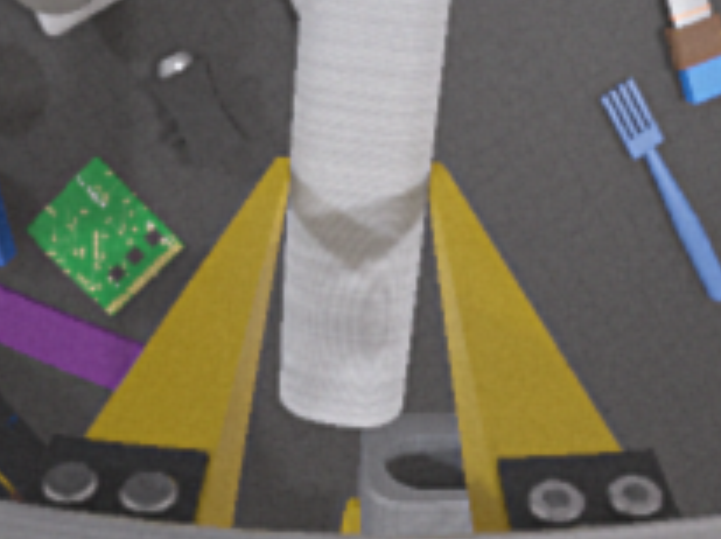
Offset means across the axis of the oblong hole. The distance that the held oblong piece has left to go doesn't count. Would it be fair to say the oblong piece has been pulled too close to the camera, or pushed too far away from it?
pushed
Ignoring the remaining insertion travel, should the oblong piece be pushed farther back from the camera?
No.
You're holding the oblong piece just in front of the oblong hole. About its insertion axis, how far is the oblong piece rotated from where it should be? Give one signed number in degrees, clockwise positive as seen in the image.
+10°
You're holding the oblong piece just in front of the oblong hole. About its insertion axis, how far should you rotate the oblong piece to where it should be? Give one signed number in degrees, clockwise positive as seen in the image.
-10°
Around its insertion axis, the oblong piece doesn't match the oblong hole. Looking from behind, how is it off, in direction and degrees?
Clockwise by 10°
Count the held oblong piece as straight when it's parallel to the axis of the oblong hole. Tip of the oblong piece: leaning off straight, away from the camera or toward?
Toward
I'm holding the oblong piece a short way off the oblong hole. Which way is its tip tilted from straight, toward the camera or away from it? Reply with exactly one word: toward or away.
toward
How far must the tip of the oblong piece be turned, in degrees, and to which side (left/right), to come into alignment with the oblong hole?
2 degrees, right
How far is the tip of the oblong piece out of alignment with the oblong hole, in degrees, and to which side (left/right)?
2 degrees, left
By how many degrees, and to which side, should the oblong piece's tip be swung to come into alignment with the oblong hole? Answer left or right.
2 degrees, right
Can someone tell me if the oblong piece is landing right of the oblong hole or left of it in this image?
It's landing left of it.
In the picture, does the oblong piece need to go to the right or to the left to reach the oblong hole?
It needs to go to the right.
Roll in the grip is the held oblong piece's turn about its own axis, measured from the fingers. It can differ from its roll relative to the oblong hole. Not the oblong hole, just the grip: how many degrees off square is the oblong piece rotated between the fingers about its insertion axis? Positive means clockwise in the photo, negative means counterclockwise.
9°
